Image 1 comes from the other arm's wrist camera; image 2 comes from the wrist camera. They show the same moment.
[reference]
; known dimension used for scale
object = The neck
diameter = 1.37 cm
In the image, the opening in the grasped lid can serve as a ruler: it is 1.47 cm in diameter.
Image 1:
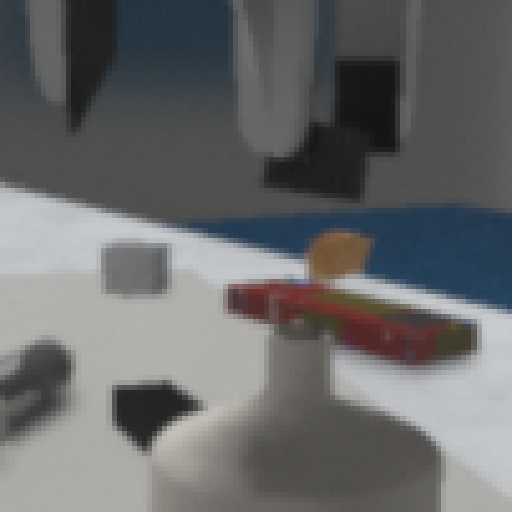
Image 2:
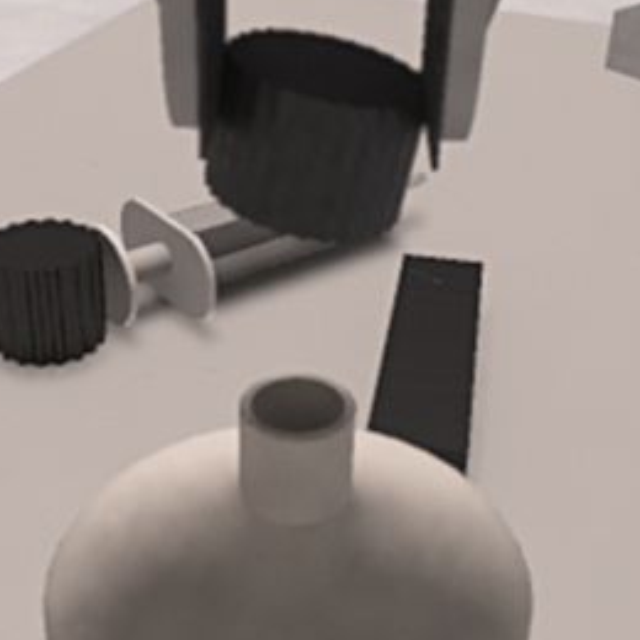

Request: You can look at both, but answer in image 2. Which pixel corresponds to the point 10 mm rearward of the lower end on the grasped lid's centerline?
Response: (322,103)
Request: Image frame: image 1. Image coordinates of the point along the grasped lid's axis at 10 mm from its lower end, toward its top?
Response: (319,144)
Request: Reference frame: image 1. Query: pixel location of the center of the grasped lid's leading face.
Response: (311,194)
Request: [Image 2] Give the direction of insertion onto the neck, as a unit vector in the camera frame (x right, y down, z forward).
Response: [-0.06, 0.87, 0.50]
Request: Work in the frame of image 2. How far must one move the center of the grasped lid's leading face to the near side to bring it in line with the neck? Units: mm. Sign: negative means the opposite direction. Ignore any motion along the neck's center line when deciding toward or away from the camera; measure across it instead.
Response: -2.9
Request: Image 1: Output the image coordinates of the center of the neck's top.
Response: (299,330)
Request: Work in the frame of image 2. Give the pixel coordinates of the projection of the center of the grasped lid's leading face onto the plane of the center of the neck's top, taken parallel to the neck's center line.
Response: (296,418)
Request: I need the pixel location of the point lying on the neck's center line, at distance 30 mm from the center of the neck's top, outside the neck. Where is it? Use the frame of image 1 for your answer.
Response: (303,184)
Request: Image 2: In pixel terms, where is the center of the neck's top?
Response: (298,403)
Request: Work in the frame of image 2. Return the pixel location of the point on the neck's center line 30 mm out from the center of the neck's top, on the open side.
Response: (305,167)
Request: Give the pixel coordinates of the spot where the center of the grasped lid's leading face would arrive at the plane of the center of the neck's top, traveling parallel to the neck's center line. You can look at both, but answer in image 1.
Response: (307,333)
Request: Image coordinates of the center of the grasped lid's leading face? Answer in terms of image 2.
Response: (302,193)
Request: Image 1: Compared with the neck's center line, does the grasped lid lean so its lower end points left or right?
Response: left
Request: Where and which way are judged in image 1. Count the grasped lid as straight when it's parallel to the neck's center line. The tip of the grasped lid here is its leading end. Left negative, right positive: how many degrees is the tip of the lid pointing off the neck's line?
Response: -8.0°
